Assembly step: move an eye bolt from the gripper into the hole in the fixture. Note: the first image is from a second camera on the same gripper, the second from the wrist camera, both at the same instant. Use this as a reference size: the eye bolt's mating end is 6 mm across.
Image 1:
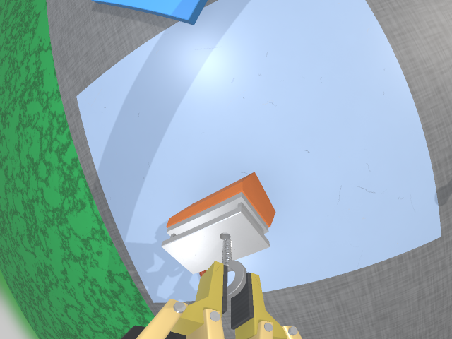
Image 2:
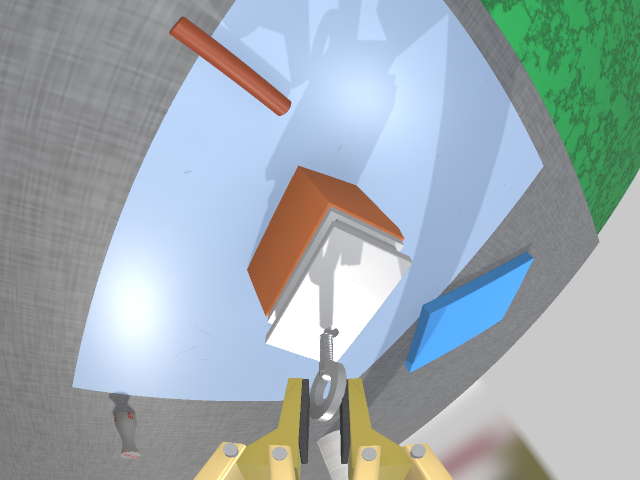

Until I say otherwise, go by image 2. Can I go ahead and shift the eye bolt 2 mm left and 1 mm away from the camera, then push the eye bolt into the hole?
Not yet. That move goes the wrong way. Tilt the eye bolt's rear end 2.7 degrees right, pivoting on its leading end. Shift the eye bolt 2 mm right and 1 mm away from the camera. Then guide it straight in.
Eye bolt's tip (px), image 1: [227, 241]
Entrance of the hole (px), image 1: [225, 236]
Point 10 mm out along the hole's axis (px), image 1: [223, 248]
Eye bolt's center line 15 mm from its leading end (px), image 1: [227, 260]
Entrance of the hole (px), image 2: [331, 332]
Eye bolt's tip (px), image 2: [326, 337]
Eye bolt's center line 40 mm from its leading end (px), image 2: [326, 416]
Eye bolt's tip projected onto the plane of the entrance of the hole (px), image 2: [325, 332]
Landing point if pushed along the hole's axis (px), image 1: [228, 238]

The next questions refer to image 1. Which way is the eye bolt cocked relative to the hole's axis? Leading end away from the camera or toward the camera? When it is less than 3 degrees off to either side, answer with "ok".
ok

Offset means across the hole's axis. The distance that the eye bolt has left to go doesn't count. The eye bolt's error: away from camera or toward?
Away from the camera.

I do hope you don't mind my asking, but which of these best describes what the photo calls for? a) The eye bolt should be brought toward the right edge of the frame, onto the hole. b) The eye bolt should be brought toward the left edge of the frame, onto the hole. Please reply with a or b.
b
